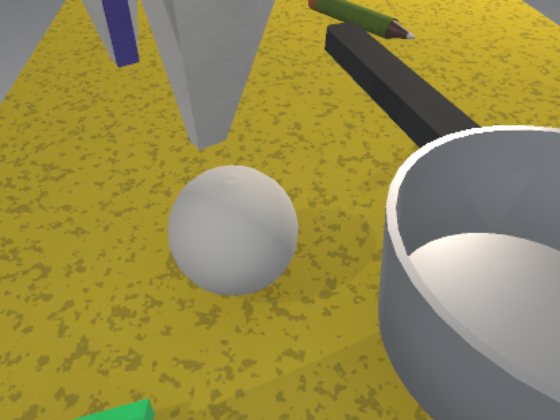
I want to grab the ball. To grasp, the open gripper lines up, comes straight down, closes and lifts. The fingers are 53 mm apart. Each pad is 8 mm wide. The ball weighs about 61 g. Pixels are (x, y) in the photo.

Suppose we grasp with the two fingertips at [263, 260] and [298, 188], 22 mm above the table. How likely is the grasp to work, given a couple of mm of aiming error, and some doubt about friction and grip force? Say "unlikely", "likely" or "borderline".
unlikely
